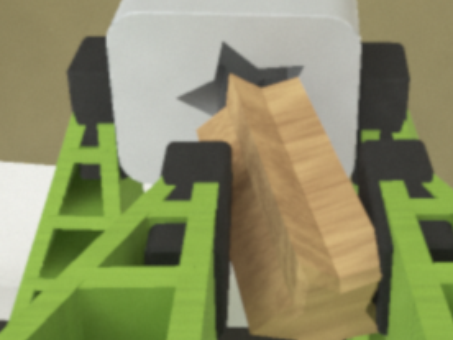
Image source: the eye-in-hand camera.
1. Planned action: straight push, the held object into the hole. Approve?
Not yet. Swing the held object's tail end 16.2° left, pivoting on its tip. Twist it 5.6° clockwise, as seen from its tail end. Shift the held object 1.5 mm left and 1.6 mm to the far side. Then guide it straight in.
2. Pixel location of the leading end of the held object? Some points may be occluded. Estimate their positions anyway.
[253, 112]
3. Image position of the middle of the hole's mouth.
[246, 99]
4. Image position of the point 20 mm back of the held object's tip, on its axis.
[281, 185]
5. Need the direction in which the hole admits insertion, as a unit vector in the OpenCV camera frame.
[0.03, -0.45, 0.89]
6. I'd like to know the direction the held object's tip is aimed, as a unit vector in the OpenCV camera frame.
[-0.25, -0.45, 0.86]
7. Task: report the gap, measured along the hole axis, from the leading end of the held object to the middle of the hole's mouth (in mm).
6.0
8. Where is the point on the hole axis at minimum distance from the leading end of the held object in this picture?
[243, 119]
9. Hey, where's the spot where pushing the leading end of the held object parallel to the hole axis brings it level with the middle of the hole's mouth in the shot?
[255, 93]
